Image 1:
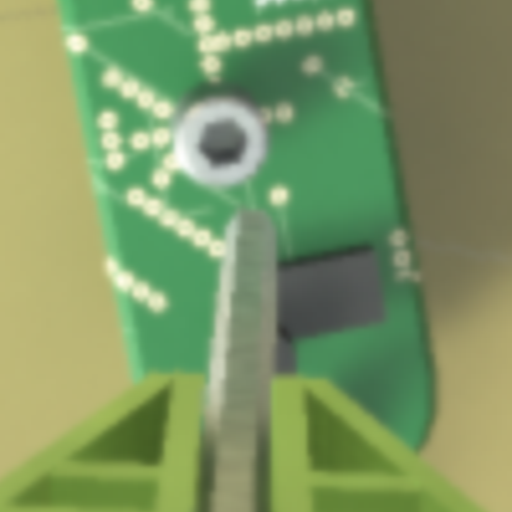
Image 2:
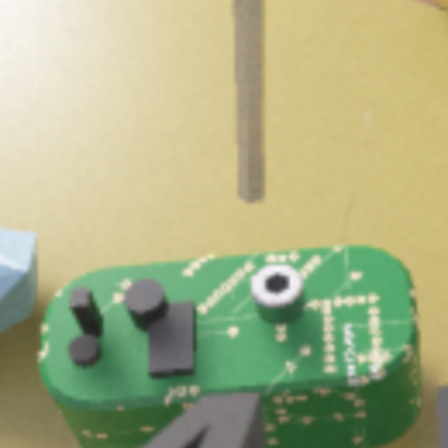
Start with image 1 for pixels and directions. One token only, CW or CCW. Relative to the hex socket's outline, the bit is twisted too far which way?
CW
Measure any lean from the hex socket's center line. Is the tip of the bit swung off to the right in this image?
Yes.
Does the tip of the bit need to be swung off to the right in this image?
No.
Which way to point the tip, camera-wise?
Toward the camera.
